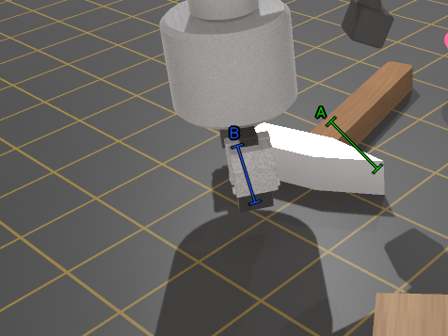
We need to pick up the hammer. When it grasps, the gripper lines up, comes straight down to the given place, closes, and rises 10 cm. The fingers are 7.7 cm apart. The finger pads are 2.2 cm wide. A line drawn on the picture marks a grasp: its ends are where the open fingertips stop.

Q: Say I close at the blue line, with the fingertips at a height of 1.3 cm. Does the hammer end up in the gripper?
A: No.
